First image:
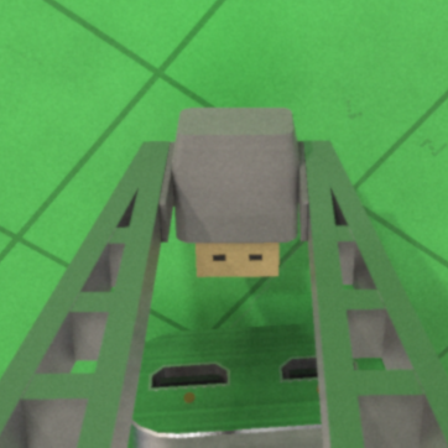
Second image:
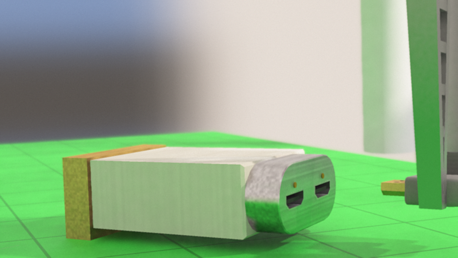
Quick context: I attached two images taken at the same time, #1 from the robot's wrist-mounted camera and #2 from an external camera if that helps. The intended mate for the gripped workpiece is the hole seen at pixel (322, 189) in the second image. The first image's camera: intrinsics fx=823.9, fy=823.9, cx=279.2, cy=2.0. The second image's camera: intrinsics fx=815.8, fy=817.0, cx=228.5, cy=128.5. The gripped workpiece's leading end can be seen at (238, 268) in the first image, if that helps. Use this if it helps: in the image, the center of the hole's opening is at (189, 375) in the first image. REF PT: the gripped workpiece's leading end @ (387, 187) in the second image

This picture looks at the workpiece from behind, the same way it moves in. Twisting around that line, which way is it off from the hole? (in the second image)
Clockwise.

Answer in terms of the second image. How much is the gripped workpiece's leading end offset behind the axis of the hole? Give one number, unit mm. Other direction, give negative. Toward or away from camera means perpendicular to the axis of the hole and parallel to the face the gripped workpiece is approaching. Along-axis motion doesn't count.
-10

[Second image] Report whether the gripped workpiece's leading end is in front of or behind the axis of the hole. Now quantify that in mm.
in front, 10 mm
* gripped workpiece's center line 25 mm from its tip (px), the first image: (236, 145)
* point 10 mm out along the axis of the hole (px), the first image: (187, 335)
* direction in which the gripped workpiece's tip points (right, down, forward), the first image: [-0.01, 0.92, 0.39]
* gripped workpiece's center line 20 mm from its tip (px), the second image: (445, 190)
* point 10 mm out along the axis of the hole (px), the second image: (348, 190)
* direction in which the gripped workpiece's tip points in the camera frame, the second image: [-0.87, -0.01, 0.49]
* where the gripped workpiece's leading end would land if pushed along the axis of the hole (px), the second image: (312, 184)
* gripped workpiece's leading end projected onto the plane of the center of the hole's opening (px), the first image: (240, 386)
